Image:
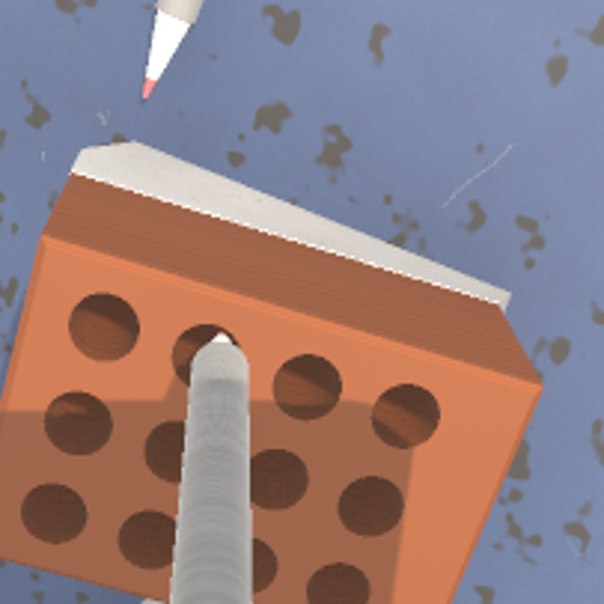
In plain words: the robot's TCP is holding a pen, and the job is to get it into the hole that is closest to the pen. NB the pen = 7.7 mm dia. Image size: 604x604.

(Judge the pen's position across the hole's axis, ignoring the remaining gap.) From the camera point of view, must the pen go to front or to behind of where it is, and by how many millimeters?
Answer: To behind, 3.8 mm
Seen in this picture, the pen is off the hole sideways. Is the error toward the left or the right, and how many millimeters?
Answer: Toward the right, 2.0 mm
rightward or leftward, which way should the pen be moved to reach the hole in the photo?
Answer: leftward
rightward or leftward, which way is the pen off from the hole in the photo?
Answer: rightward
